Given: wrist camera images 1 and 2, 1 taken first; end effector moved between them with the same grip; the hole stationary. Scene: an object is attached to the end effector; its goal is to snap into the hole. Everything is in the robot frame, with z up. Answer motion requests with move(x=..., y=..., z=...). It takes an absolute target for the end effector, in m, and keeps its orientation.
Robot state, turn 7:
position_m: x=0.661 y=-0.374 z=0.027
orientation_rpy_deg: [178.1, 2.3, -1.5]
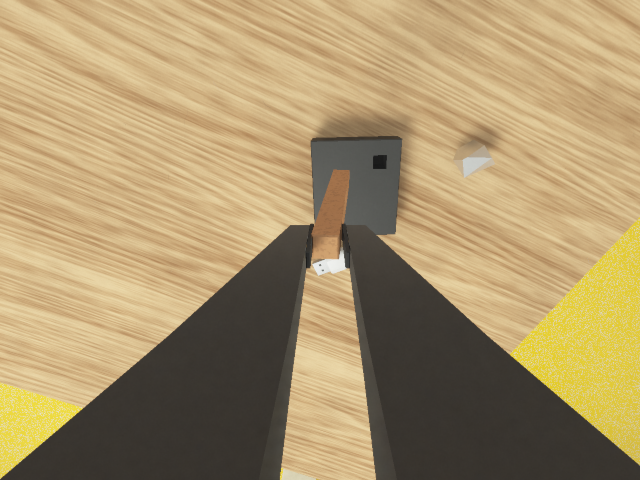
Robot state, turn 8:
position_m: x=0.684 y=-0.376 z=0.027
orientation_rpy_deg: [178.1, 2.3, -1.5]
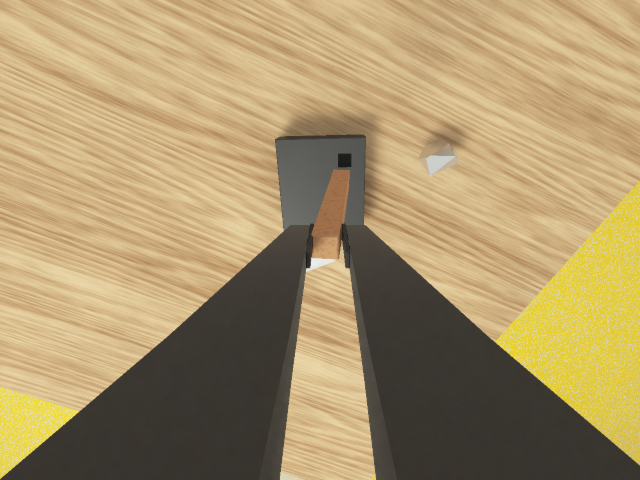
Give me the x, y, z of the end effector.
x=0.684 y=-0.376 z=0.027
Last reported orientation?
[178.1, 2.3, -1.5]
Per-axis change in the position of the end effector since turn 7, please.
x=0.023 y=-0.002 z=0.000
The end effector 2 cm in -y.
move(x=0.684, y=-0.396, z=0.027)
